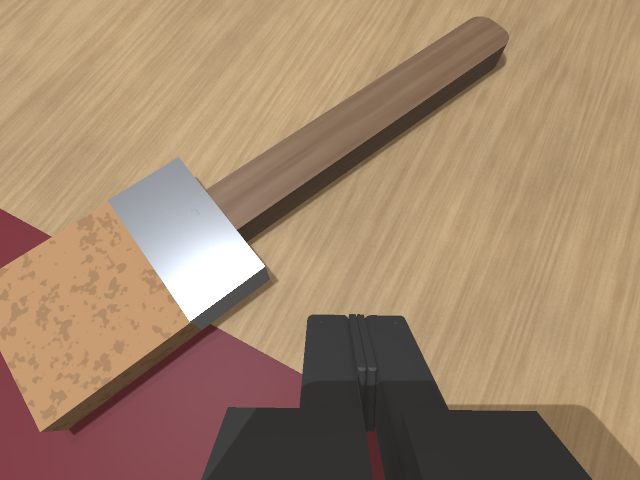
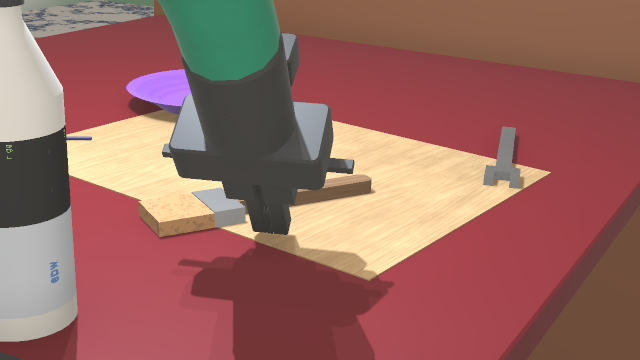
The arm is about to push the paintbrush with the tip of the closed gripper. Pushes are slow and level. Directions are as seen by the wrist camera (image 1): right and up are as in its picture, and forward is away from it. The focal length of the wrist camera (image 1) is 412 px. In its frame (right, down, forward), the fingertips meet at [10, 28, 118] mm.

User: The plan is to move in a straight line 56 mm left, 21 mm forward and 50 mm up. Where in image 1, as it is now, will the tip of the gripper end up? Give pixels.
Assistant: [183, 175]

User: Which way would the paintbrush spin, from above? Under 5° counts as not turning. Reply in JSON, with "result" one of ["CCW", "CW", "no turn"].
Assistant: {"result": "CW"}
